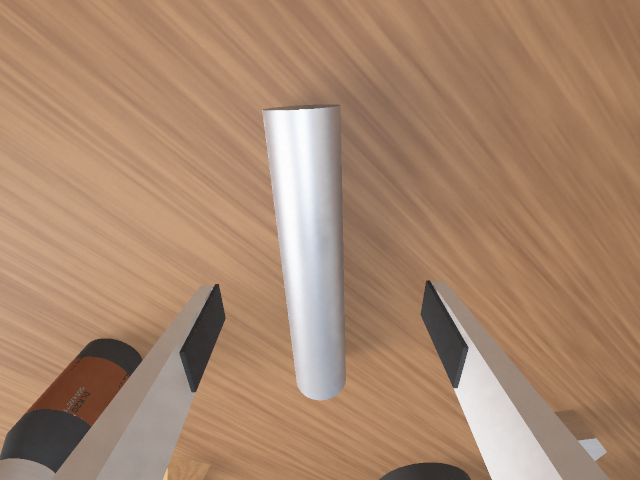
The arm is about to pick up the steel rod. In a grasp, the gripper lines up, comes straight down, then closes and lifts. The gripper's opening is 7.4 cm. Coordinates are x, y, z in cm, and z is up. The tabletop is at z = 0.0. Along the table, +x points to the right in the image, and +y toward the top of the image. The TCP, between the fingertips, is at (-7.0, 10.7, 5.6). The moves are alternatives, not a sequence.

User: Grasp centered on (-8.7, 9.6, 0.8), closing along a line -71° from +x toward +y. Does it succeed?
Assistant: No.

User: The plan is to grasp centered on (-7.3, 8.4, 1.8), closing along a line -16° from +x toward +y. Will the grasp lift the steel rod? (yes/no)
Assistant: no

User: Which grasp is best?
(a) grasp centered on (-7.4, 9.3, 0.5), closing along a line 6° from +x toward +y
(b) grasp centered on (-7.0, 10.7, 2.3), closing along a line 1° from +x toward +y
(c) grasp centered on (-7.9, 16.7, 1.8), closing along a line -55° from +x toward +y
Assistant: (a)

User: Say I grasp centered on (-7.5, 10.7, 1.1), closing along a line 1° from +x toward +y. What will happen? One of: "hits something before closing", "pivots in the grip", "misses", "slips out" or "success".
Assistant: success

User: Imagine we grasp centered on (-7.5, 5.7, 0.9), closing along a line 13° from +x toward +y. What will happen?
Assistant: It swings in the fingers, since they grip too far from its center of mass.

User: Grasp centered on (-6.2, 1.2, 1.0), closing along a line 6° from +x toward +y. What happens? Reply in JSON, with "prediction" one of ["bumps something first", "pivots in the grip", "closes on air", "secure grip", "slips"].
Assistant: {"prediction": "pivots in the grip"}
